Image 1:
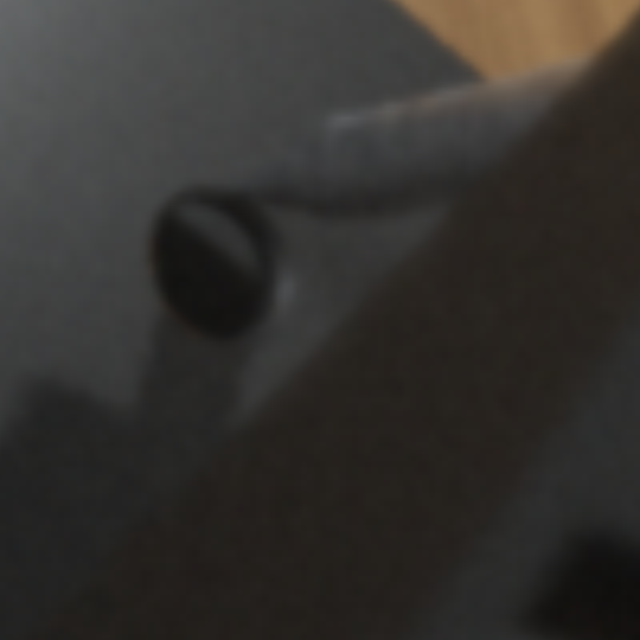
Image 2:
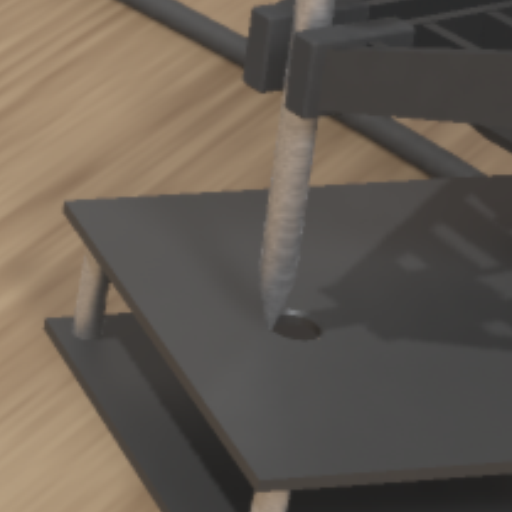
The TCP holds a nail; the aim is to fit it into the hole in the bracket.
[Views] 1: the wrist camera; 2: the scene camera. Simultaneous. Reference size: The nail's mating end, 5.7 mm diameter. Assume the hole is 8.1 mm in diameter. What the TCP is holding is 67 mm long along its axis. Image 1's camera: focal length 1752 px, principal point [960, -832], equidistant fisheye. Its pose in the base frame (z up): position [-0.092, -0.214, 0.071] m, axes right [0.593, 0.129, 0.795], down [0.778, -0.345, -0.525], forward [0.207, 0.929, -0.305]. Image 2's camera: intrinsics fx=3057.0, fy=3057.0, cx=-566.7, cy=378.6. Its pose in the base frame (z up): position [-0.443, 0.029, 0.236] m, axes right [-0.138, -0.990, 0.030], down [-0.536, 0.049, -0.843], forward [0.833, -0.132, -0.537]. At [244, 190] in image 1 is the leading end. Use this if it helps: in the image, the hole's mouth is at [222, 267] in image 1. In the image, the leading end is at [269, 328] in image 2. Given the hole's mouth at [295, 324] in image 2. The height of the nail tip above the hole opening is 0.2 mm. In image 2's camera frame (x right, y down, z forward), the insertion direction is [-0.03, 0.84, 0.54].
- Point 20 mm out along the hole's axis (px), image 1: [456, 208]
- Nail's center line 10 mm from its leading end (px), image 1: [365, 167]
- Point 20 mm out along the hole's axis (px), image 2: [319, 214]
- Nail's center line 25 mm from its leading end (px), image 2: [289, 183]
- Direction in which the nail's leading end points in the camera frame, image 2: [0.00, 0.89, 0.46]
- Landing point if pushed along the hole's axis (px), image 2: [269, 329]
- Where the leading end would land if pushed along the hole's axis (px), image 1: [242, 191]

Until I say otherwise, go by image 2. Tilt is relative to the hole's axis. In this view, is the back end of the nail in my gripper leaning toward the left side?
Yes

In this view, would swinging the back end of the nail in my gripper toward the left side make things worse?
Yes

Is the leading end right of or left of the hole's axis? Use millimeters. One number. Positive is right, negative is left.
-3.8

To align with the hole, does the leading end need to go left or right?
Right

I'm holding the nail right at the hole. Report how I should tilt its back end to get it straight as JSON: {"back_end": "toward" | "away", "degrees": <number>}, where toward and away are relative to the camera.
{"back_end": "toward", "degrees": 4}

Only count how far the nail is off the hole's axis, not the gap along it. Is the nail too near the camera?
Yes

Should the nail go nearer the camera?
No

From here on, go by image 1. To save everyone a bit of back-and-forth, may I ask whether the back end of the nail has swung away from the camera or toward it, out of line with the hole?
Away

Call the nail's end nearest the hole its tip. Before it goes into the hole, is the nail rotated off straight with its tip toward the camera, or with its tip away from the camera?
It's rotated with its tip toward the camera.
